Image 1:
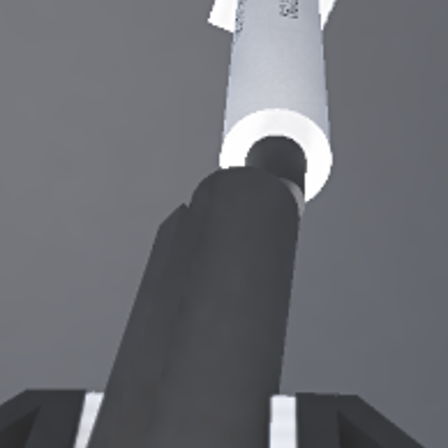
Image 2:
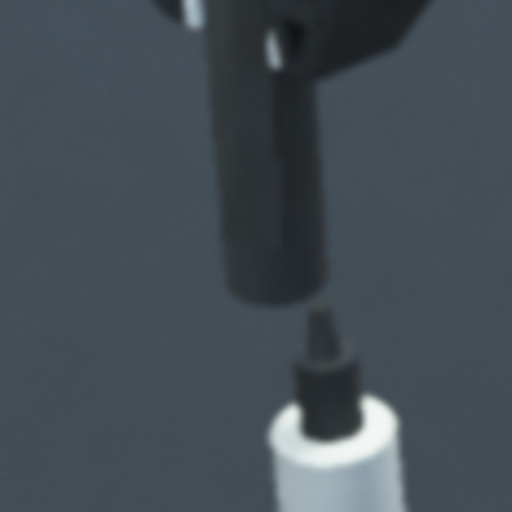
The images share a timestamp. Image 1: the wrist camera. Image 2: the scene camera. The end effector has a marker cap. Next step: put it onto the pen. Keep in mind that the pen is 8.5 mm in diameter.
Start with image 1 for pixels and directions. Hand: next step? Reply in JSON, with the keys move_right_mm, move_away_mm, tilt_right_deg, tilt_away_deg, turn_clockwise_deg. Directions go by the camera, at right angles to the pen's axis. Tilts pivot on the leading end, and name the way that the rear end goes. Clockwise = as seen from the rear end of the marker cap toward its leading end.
{"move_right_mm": 3.5, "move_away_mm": 8.1, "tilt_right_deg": 4, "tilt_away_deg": 1, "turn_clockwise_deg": 0}
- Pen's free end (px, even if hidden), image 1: (274, 234)
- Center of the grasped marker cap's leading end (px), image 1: (244, 214)
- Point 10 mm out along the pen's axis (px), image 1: (274, 282)
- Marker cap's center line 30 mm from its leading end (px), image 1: (206, 400)
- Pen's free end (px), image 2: (319, 304)
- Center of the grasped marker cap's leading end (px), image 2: (277, 278)
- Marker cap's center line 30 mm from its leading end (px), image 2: (260, 59)
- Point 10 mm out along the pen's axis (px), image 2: (311, 233)
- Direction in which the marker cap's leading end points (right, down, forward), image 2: [-0.03, 0.83, 0.55]
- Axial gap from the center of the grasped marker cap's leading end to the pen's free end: 9 mm
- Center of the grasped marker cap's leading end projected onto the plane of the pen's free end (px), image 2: (284, 342)
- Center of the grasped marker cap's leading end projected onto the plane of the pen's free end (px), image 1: (247, 173)
